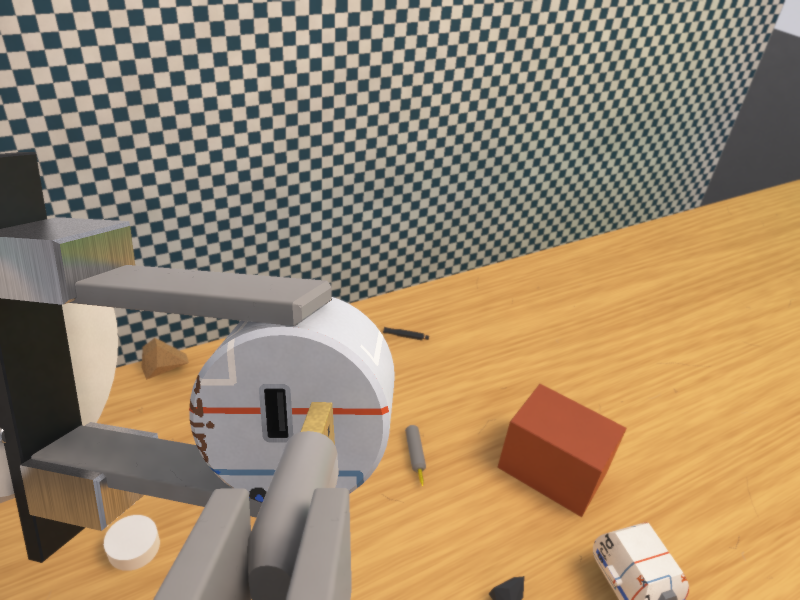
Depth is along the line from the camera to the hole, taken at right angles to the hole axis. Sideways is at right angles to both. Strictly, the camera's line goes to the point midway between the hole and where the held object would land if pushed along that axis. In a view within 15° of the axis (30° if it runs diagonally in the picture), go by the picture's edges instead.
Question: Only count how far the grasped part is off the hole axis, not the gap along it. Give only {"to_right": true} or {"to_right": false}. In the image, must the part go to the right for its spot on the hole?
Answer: {"to_right": false}
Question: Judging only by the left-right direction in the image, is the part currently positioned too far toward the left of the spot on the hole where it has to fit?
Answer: No
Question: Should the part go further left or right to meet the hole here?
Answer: left
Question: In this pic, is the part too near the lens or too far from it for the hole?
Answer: Too near
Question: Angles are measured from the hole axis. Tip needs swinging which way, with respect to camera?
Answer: Away from the camera.
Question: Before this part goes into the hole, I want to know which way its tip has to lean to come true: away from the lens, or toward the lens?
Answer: Away from the lens
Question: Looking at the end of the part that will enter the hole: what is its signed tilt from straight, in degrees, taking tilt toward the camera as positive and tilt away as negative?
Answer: 6.0°
